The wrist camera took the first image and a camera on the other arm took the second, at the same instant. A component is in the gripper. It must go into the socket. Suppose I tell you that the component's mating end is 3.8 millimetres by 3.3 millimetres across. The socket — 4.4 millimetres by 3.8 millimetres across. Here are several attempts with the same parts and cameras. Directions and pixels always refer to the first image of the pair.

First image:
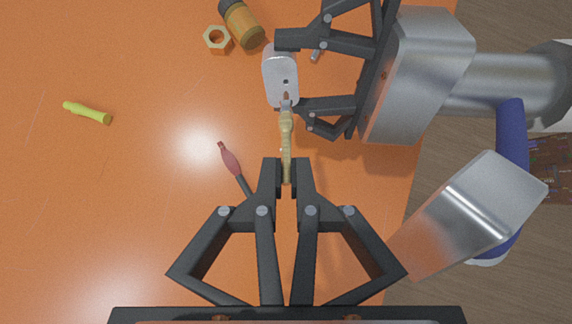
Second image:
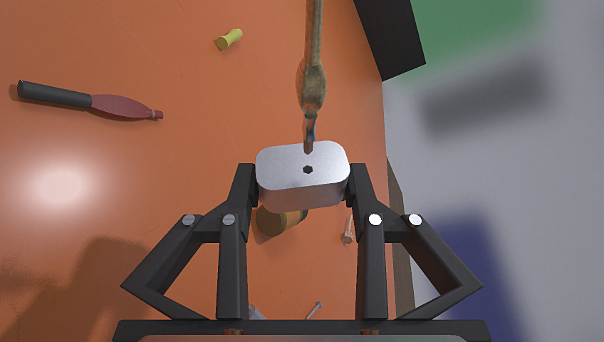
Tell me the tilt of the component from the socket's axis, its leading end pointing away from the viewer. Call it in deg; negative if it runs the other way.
0
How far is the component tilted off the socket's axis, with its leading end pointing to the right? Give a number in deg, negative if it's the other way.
0
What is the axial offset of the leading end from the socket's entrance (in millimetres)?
10.5 mm

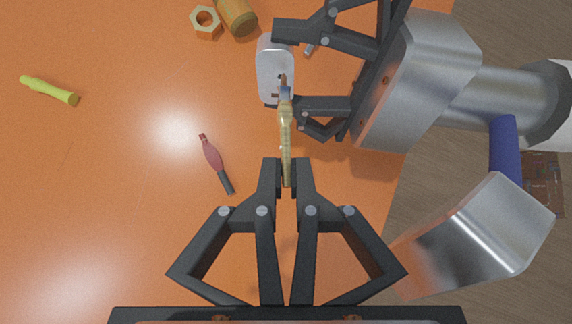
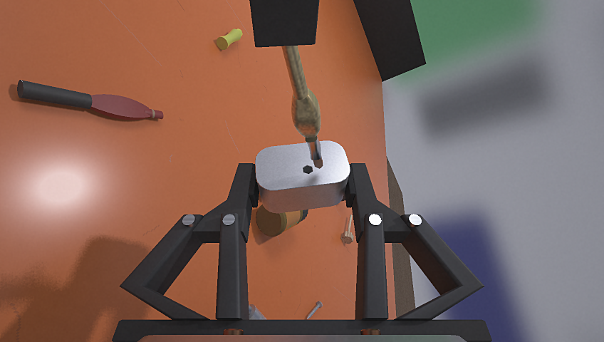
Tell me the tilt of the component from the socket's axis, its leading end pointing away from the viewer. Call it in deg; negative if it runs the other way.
-12
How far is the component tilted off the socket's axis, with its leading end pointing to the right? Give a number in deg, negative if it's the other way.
-1
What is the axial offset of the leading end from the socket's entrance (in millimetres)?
3.1 mm

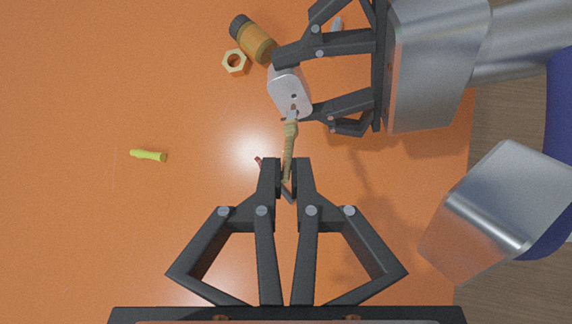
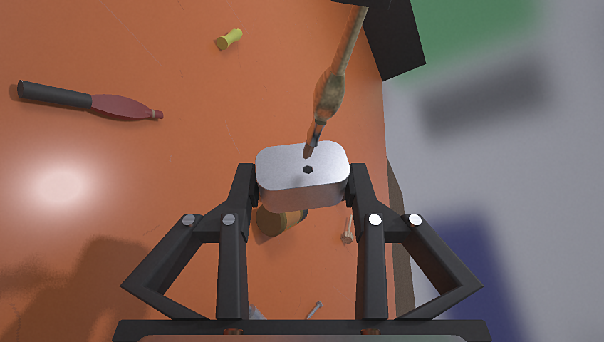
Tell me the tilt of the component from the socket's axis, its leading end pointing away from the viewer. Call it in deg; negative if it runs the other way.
12
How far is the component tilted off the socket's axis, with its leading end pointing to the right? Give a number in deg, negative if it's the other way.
5
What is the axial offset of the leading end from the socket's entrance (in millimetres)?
6.7 mm

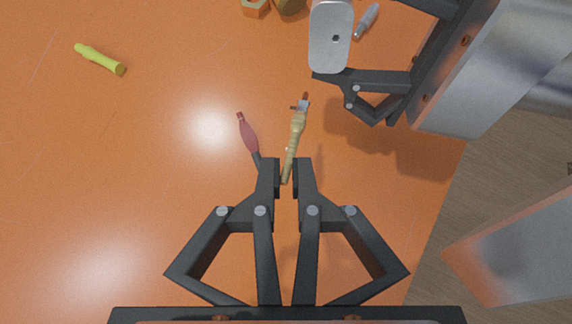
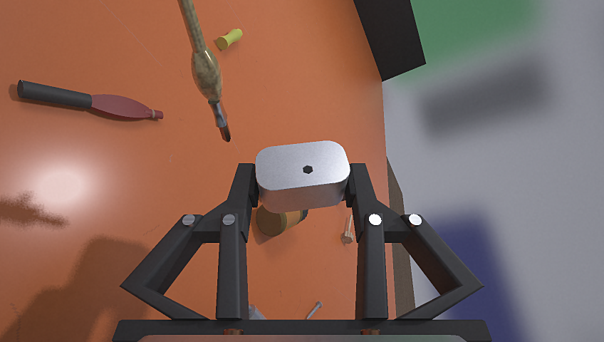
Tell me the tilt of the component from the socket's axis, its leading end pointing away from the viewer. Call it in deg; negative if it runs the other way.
0
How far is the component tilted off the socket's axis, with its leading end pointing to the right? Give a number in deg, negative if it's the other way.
4
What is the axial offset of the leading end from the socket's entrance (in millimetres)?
6.0 mm

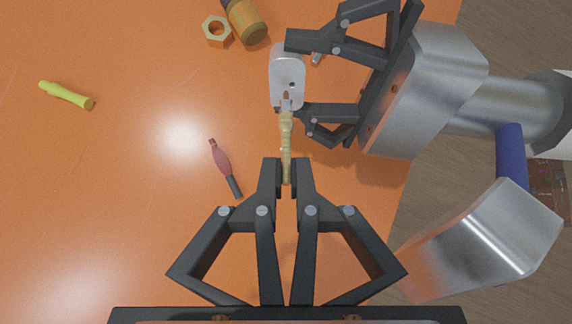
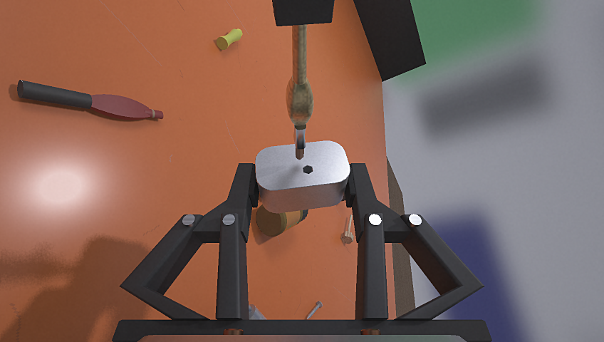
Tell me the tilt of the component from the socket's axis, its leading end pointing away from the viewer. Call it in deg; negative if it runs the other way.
0
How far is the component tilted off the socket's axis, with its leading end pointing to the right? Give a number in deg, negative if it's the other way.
-1
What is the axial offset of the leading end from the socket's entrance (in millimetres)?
2.6 mm

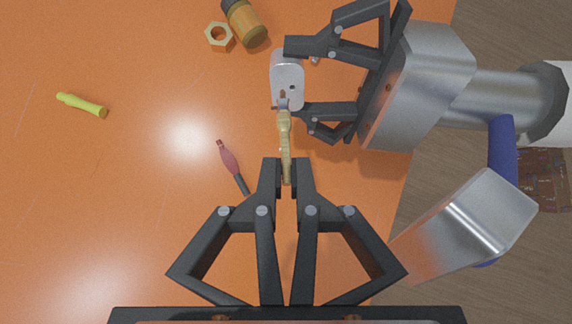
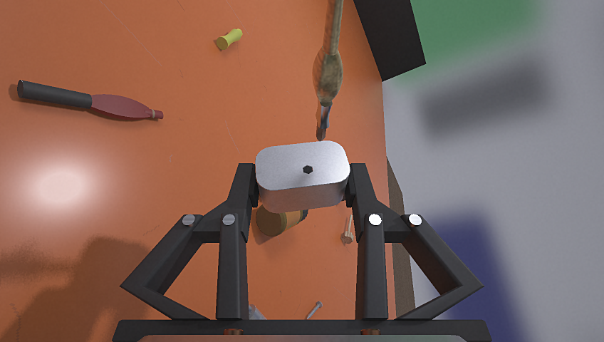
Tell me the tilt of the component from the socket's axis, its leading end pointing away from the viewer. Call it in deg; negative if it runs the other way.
0
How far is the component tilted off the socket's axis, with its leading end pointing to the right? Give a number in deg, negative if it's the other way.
-2
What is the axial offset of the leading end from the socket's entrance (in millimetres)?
10.0 mm
